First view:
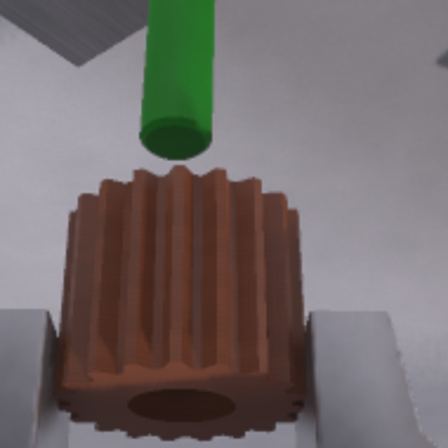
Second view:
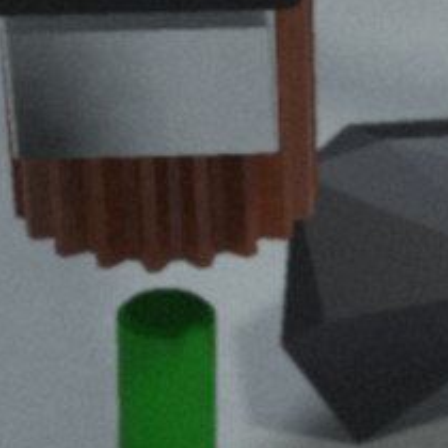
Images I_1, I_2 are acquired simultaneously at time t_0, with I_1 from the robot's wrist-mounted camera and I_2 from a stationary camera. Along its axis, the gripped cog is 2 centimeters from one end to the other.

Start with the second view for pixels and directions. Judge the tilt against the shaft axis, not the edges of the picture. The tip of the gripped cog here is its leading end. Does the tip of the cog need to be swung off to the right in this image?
No.

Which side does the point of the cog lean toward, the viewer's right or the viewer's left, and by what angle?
The viewer's right, 2°

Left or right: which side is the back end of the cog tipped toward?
Left

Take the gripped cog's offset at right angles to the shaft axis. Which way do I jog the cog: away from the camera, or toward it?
away

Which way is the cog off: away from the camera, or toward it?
toward

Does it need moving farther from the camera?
Yes.
